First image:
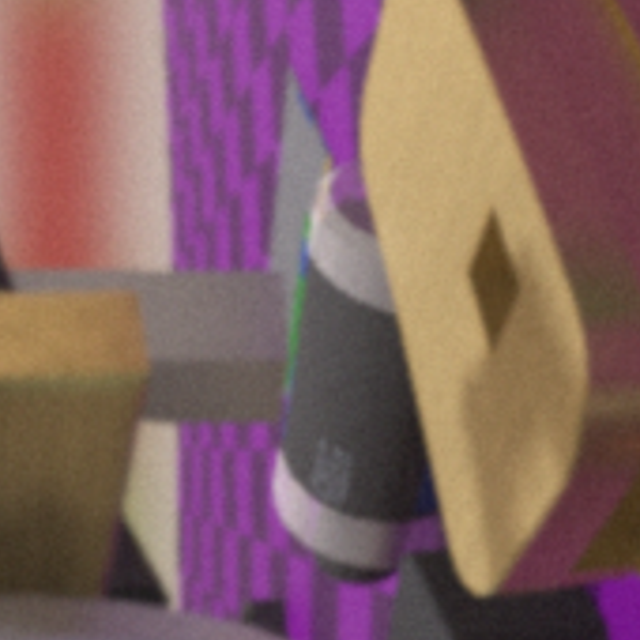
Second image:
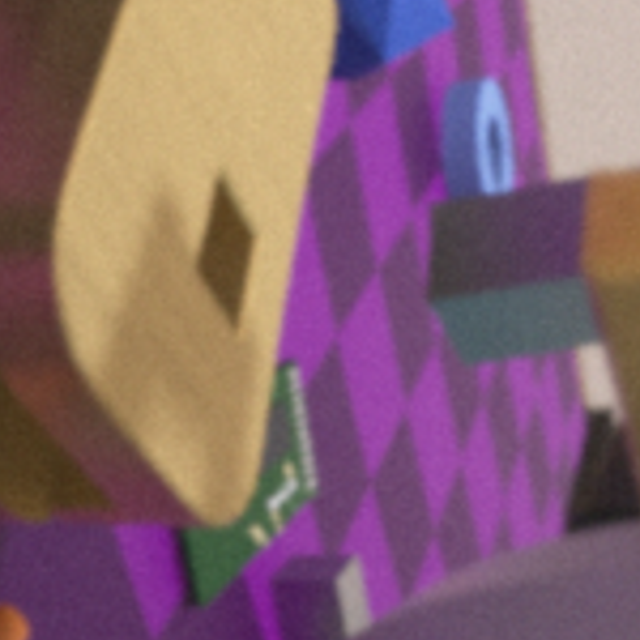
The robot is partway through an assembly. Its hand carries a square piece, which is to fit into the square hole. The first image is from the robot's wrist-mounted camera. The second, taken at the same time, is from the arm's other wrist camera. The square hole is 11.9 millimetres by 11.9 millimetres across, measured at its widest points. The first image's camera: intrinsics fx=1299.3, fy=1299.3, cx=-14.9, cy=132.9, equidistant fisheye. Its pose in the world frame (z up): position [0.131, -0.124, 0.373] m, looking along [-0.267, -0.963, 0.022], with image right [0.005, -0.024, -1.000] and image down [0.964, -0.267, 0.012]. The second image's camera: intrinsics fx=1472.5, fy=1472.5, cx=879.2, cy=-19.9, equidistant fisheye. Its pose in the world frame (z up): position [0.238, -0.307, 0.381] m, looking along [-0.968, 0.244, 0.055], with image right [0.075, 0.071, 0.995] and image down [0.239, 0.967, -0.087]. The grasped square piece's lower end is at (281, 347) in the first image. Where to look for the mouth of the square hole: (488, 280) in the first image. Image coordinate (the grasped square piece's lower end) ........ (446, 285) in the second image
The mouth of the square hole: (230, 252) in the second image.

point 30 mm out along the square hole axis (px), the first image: (211, 289)
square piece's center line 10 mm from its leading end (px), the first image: (182, 347)
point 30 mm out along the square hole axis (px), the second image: (523, 235)
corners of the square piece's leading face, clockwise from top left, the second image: (428, 203), (463, 270), (465, 366), (427, 302)
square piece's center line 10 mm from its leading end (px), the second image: (551, 267)
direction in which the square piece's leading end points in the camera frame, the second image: [-0.98, 0.19, -0.07]
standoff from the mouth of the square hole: 23.4 mm
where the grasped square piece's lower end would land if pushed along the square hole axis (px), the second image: (213, 297)
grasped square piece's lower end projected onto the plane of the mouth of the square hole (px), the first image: (499, 338)

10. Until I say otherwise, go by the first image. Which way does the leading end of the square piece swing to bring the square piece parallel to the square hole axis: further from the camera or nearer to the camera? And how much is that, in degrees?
6° further

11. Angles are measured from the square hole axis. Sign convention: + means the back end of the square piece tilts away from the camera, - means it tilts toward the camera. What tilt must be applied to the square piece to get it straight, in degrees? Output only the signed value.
-6

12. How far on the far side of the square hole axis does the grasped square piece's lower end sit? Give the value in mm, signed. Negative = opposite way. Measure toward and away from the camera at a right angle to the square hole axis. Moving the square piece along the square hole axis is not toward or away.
-2.6

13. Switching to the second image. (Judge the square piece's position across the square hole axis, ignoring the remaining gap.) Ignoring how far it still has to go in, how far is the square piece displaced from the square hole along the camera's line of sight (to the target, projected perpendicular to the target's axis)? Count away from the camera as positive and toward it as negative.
-5.1 mm

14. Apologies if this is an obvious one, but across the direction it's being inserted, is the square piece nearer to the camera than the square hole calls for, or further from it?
nearer
